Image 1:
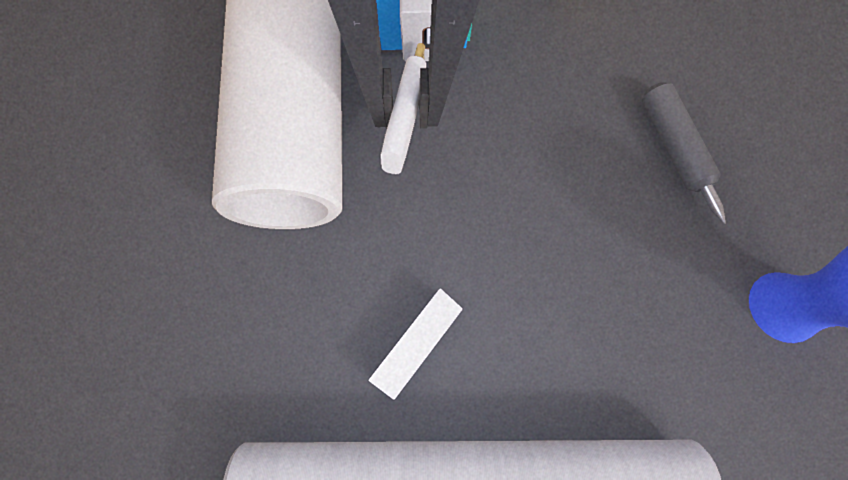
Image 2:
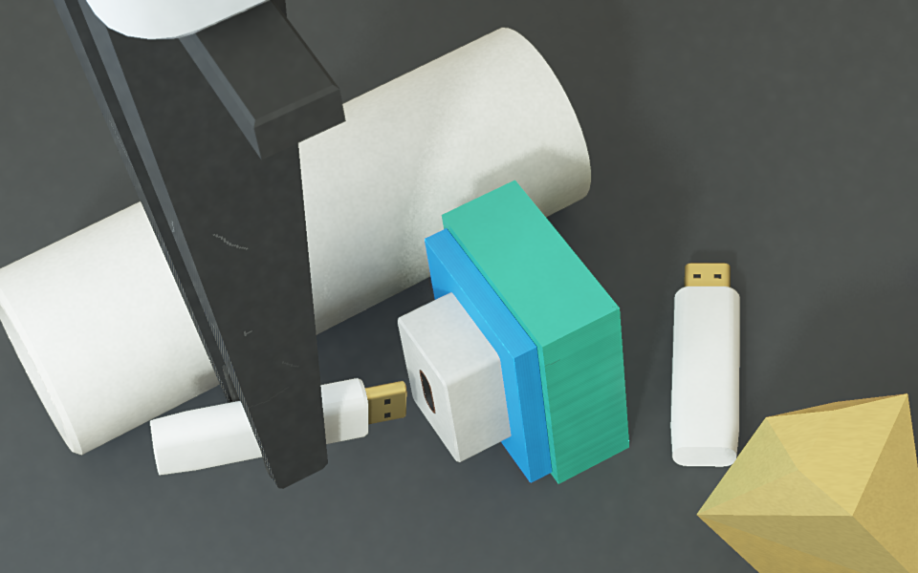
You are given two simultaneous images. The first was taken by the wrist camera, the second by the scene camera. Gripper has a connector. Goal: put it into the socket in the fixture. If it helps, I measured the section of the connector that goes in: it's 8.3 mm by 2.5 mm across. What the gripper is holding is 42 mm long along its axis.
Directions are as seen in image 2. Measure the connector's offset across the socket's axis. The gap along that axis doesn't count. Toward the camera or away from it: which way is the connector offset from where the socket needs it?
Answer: Away

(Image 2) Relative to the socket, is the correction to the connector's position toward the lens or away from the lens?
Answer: Toward the lens

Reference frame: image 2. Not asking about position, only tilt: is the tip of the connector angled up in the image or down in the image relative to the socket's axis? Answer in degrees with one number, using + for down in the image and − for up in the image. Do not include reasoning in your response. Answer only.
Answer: 15

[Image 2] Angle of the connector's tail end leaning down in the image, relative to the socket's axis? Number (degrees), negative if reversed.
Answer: -15

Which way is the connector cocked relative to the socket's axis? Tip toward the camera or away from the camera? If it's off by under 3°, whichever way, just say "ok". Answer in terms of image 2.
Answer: ok
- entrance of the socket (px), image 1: [428, 38]
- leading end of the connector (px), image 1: [420, 52]
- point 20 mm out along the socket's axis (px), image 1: [430, 94]
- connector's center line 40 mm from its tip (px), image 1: [392, 157]
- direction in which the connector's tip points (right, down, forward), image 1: [0.19, -0.89, 0.40]
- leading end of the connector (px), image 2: [404, 398]
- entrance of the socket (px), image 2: [427, 391]
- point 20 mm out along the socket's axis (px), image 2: [320, 445]
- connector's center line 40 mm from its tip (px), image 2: [167, 445]
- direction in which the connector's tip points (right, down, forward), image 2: [0.96, -0.18, 0.21]
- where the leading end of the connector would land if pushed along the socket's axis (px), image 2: [422, 390]
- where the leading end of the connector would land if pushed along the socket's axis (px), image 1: [420, 44]
